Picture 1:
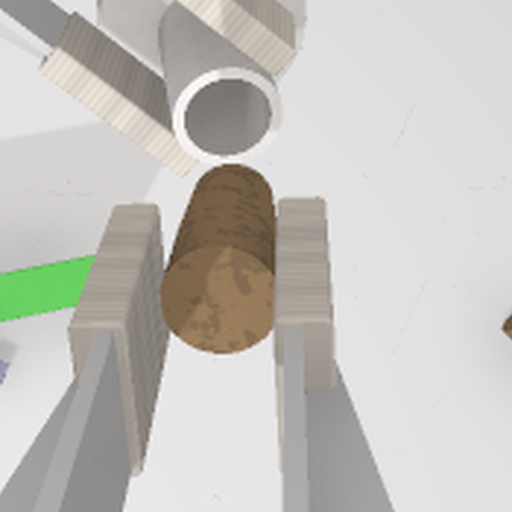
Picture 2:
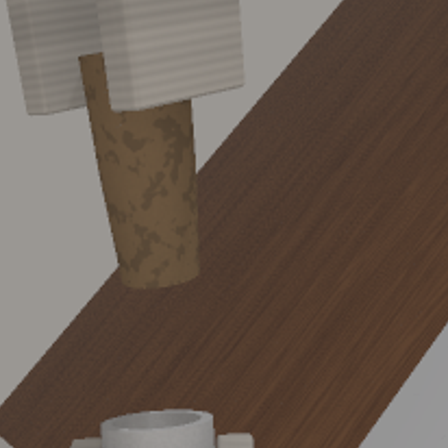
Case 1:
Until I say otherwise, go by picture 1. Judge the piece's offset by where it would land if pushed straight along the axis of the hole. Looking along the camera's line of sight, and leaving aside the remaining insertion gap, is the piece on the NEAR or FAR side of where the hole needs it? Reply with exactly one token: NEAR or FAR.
FAR
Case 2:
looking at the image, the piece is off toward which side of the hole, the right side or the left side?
the left side
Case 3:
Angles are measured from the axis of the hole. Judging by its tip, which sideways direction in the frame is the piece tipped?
Right
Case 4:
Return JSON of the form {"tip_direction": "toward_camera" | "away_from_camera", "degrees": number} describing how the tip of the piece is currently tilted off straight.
{"tip_direction": "away_from_camera", "degrees": 13}
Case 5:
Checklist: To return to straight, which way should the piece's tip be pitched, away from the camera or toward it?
The tip should be pitched 13° toward the camera.
